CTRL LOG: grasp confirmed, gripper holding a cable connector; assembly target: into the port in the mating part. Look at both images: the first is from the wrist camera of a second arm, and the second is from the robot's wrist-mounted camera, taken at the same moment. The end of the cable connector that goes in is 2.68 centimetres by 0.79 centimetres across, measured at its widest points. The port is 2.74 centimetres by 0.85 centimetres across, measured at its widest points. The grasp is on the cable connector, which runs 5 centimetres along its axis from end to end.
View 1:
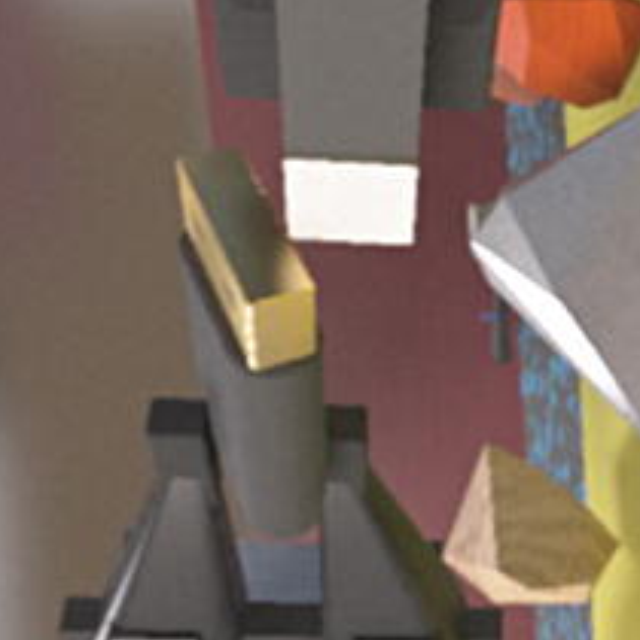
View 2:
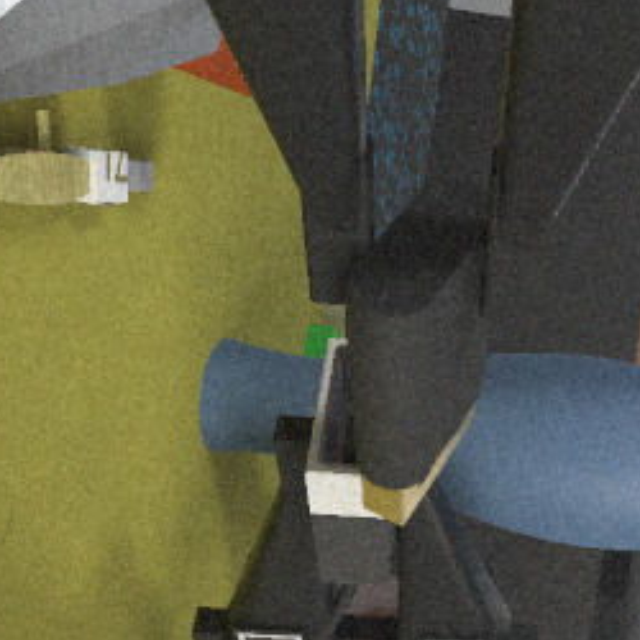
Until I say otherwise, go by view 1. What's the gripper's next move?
Tilt the cable connector's rear end 3.5 degrees away from the camera, pivoting on its leading end. Roll it 25.1 degrees counterclockwise, as seen from its rear end. Shift the cable connector 14 mm right and 11 mm away from the camera. Then slide it straight in.

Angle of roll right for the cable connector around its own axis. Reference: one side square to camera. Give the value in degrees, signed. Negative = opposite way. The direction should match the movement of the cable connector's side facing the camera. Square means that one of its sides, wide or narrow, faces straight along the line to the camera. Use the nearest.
15.2

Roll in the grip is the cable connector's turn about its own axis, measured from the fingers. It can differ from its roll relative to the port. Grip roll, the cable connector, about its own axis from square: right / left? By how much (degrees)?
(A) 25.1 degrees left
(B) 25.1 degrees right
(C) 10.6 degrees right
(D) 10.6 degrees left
B
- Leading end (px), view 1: [242, 219]
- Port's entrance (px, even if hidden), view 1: [357, 145]
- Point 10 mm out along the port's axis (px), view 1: [356, 201]
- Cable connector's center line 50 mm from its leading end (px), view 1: [264, 462]
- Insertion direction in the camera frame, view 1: [0.09, -0.59, -0.80]
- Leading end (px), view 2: [421, 460]
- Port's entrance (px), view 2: [355, 404]
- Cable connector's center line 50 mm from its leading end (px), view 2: [425, 246]
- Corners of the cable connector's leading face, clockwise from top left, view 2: [437, 399], [475, 416], [402, 527], [361, 507]
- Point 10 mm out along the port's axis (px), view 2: [353, 366]
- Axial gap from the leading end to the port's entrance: 1 mm
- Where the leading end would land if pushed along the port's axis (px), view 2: [420, 464]
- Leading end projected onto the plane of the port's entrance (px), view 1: [241, 213]
